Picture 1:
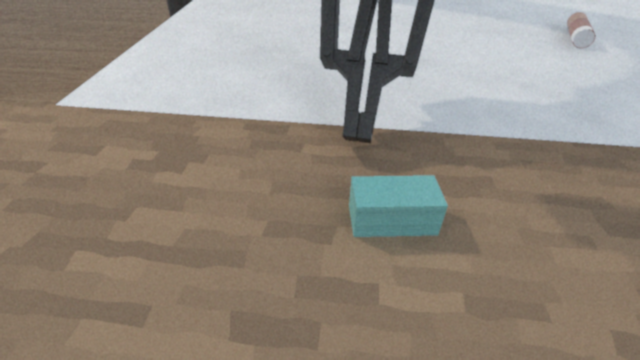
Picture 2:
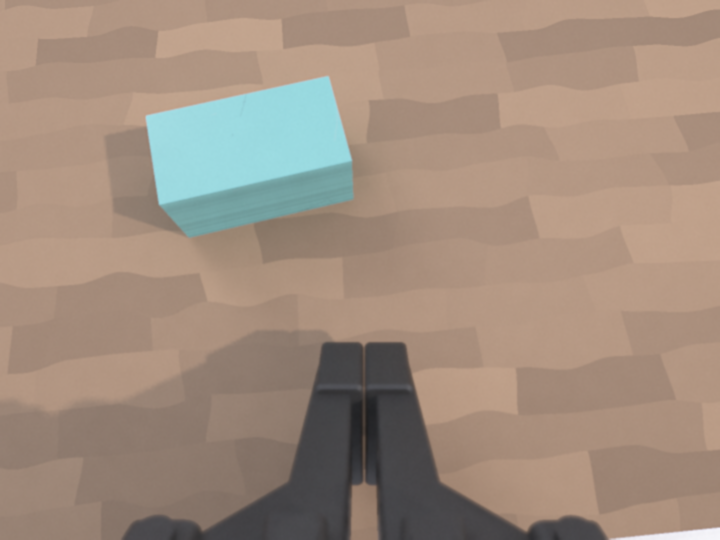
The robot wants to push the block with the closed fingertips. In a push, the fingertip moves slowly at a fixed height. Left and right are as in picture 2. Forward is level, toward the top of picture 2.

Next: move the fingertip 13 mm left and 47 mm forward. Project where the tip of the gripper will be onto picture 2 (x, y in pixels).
(302, 165)

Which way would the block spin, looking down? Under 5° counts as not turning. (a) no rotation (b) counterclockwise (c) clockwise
b
